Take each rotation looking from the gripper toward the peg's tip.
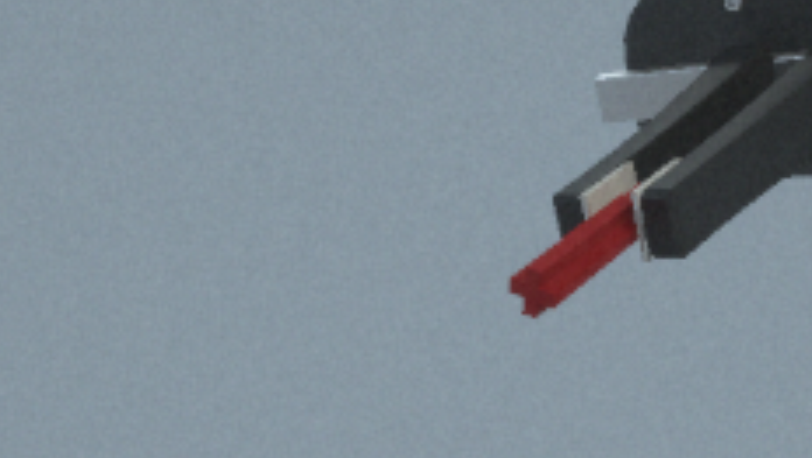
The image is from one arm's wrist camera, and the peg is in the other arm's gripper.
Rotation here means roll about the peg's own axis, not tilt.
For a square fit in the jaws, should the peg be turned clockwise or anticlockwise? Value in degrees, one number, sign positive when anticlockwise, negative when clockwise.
-21
